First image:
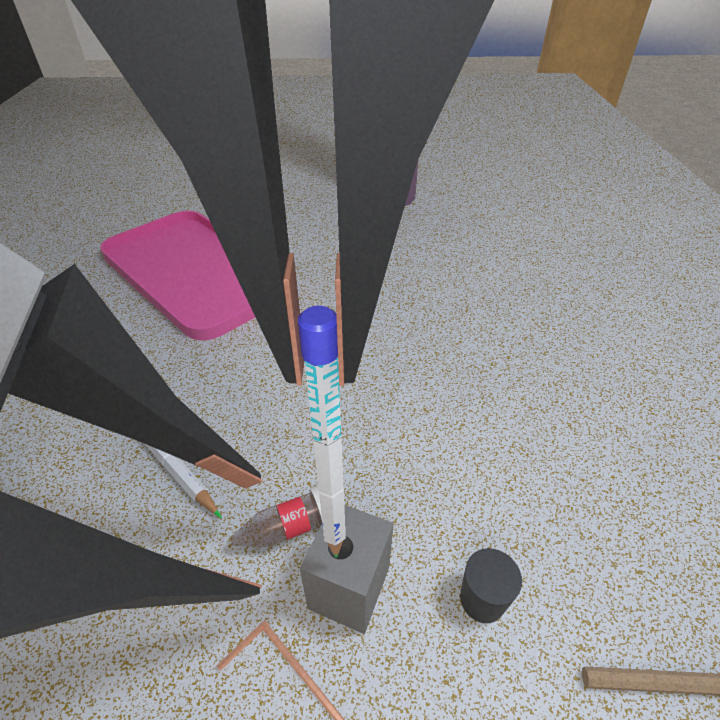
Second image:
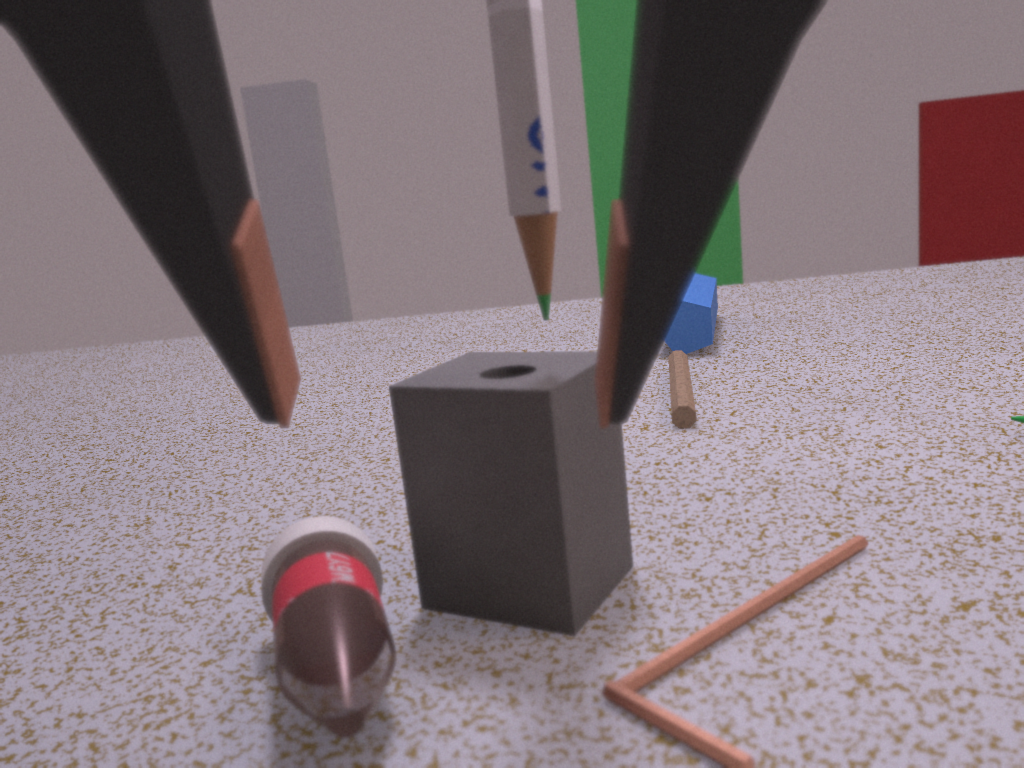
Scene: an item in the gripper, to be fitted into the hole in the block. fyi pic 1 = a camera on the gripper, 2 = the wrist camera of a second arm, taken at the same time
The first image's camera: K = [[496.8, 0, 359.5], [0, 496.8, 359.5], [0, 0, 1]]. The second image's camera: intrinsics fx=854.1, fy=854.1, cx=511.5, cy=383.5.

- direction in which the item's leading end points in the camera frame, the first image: [0.00, 0.72, 0.70]
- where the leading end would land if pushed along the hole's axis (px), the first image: (336, 566)
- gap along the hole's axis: 9 mm
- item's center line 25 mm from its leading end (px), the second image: (531, 177)
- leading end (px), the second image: (546, 320)
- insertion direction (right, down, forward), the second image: [0.11, 0.97, 0.23]
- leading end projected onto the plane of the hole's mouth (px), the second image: (551, 369)
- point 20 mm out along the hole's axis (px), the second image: (495, 263)
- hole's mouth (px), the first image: (340, 547)
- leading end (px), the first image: (336, 556)
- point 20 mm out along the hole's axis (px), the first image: (339, 523)
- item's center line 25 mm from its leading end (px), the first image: (333, 525)
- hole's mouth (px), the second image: (507, 371)
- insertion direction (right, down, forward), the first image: [0.00, 0.72, 0.70]

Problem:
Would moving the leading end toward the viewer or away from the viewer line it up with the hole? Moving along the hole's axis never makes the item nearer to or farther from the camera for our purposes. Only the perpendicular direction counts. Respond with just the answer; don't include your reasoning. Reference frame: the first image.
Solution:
away

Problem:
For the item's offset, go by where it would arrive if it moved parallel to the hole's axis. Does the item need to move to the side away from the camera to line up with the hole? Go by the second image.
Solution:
Yes

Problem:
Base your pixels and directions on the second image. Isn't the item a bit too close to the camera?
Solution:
Yes
